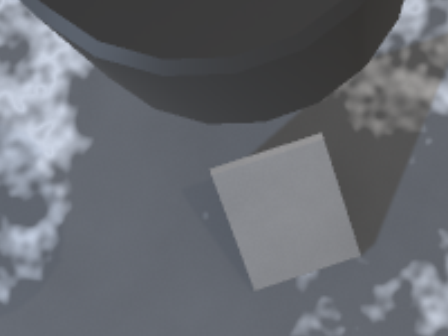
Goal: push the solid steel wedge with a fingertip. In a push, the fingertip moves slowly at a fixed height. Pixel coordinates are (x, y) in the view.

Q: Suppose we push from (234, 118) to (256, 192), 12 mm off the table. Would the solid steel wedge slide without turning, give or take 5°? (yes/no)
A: no
